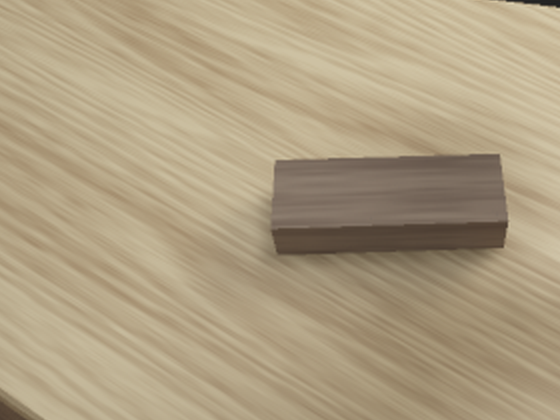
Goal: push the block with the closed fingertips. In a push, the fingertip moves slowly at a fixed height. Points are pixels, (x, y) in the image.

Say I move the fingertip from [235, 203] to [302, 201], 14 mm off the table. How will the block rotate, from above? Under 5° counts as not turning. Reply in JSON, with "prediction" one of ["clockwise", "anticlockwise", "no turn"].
{"prediction": "no turn"}
